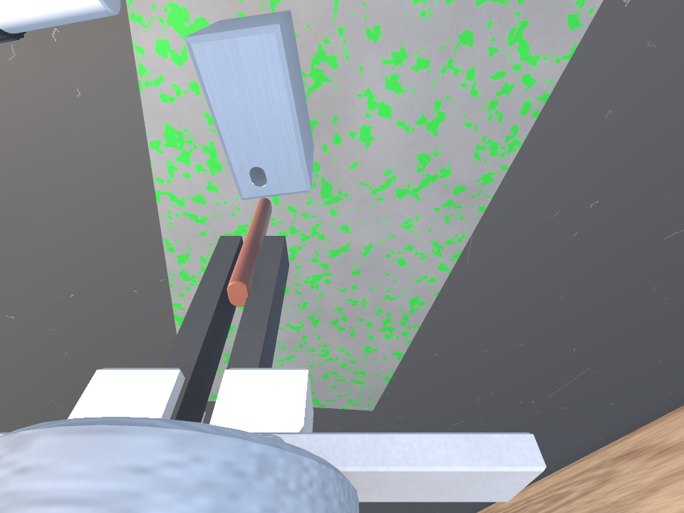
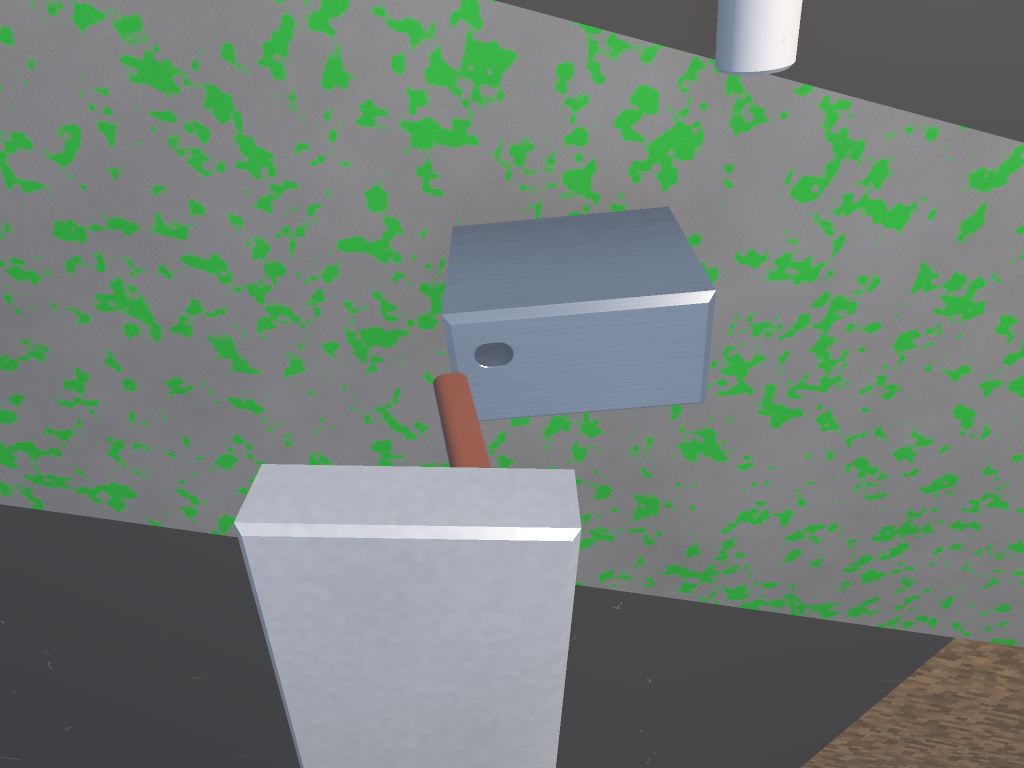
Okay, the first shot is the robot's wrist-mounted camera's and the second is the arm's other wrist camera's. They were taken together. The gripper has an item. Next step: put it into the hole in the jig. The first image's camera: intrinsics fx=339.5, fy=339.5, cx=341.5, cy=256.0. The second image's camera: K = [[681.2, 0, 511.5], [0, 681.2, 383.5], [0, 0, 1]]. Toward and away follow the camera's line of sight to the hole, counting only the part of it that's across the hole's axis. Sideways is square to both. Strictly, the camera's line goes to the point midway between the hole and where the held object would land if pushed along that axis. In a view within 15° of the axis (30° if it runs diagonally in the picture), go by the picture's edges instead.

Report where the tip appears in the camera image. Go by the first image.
(265, 206)
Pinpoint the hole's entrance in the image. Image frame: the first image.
(258, 177)
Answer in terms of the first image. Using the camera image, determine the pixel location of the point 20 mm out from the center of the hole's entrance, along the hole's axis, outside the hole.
(250, 201)
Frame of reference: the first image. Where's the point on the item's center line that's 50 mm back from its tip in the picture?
(247, 266)
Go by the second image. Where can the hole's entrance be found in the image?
(493, 355)
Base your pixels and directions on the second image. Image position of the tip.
(450, 381)
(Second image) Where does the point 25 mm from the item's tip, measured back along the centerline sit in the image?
(468, 458)
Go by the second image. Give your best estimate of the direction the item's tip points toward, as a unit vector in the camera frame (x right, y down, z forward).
[-0.21, -0.61, 0.76]
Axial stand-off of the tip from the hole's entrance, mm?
7 mm
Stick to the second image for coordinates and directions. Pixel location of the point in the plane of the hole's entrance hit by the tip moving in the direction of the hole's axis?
(452, 363)
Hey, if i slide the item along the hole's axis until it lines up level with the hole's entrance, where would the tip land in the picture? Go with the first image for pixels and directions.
(267, 197)
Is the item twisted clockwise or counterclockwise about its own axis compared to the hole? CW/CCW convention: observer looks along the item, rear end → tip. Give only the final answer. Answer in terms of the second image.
clockwise
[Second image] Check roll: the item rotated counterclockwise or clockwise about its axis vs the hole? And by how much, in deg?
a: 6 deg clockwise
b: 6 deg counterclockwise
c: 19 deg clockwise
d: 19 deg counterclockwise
a
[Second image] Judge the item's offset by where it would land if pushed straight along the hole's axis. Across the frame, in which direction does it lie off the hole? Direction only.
left
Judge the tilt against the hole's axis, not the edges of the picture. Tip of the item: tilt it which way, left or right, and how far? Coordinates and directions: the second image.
11° to the right
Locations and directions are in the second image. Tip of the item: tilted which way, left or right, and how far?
11° to the left
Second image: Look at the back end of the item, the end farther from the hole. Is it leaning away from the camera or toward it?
Away
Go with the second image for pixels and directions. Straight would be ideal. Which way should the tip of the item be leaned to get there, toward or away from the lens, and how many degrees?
Away from the lens, 2°
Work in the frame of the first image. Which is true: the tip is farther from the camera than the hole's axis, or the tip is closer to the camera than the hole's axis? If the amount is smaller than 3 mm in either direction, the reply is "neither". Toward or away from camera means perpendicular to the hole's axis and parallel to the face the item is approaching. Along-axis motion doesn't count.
farther
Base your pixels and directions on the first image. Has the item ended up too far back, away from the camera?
Yes
